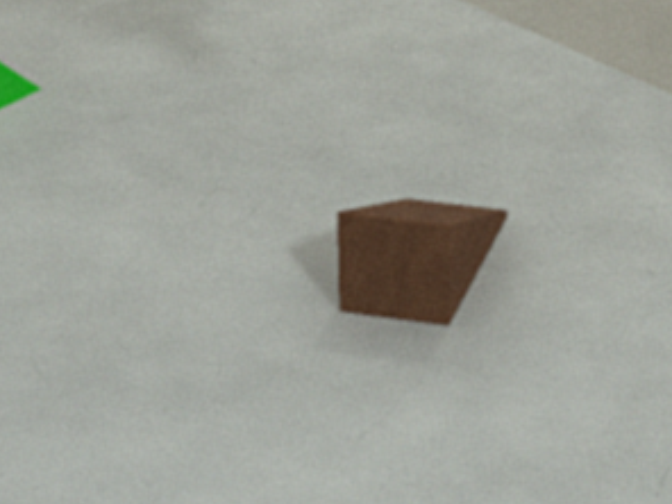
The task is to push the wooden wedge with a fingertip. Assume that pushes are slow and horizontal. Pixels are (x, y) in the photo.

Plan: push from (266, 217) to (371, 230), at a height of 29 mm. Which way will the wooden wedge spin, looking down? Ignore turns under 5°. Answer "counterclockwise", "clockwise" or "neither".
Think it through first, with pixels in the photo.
In the photo, it goes mostly right.
The center of mass is at (417, 245). Projected to the push's height, it's at (417, 213).
The push's line passes below the center of mass.
Pushing right, below the center of mass, turns it counterclockwise.
Answer: counterclockwise
